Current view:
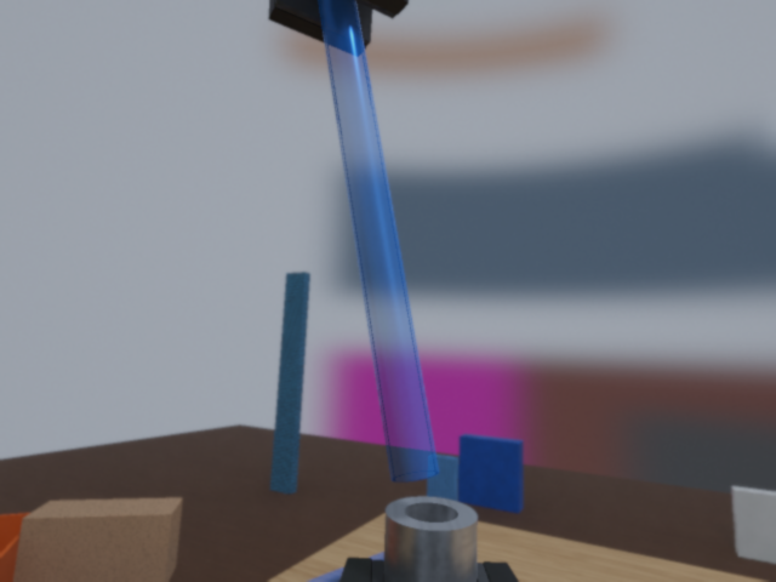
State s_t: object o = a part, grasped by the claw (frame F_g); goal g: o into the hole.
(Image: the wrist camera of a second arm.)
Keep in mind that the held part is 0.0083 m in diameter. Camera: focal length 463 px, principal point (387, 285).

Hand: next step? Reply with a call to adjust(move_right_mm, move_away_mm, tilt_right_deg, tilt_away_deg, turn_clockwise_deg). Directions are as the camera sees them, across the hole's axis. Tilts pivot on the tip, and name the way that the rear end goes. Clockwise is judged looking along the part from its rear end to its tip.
adjust(2.9, 2.0, 12, -6, 0)
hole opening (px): (431, 512)
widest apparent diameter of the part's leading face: 48 px
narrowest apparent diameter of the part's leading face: 9 px
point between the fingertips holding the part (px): (335, 11)
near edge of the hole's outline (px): (431, 522)
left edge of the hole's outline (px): (404, 510)
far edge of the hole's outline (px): (430, 502)
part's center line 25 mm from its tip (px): (391, 331)
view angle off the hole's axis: 71 degrees
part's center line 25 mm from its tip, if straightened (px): (419, 329)
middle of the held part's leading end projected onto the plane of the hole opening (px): (414, 515)
